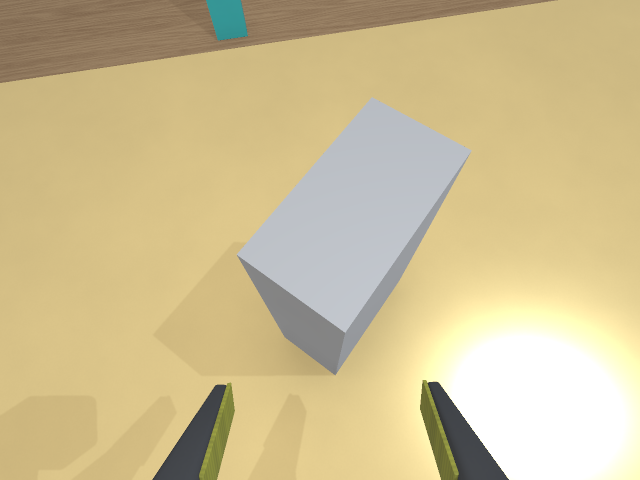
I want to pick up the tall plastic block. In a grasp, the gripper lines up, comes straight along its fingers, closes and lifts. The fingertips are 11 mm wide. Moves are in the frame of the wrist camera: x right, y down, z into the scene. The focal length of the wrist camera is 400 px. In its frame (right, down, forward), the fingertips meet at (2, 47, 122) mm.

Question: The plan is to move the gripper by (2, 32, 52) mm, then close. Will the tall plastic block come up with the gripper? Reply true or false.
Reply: false

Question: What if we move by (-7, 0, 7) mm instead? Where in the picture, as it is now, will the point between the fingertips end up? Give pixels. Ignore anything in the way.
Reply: (304, 386)

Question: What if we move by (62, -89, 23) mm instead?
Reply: (498, 124)

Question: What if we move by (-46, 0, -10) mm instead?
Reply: (164, 408)

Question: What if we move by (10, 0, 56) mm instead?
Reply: (347, 346)

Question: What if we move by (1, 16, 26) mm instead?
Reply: (327, 411)

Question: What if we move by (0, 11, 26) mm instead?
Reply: (325, 396)

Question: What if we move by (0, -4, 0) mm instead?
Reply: (326, 382)

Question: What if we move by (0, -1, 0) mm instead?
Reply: (326, 390)
